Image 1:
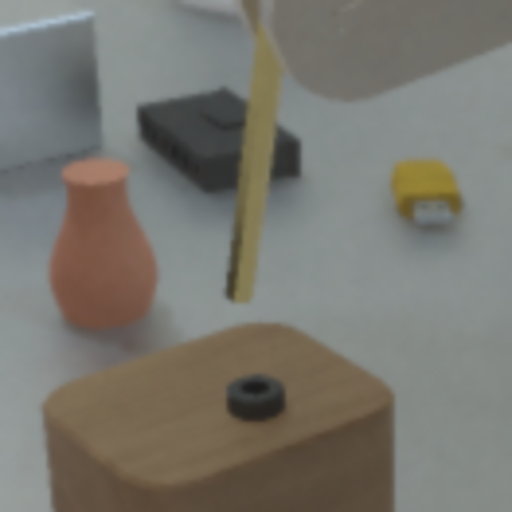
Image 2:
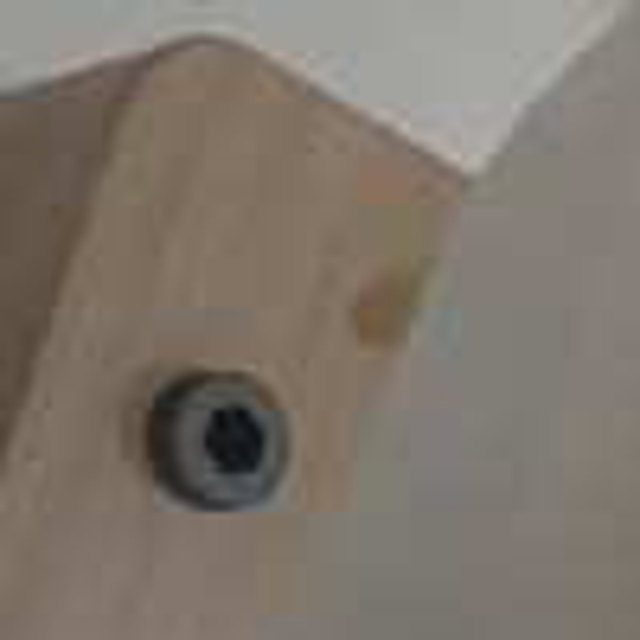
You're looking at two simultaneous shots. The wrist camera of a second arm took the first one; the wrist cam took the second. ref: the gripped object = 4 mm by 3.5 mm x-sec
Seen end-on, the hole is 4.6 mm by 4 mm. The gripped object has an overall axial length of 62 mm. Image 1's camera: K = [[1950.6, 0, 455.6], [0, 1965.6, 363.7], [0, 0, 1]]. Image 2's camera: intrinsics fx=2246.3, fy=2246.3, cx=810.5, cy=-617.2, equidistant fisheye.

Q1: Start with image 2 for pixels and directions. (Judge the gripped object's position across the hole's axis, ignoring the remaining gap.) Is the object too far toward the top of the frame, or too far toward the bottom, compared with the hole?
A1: Too far toward the top
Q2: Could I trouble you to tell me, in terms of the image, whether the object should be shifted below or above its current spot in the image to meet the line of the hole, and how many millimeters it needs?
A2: Below, 6.2 mm
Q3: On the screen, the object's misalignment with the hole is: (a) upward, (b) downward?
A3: (a) upward
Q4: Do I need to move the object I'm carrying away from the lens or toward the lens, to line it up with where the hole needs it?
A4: I need to move it away from the lens.
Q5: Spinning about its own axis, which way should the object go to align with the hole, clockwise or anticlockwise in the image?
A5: It should go anticlockwise.
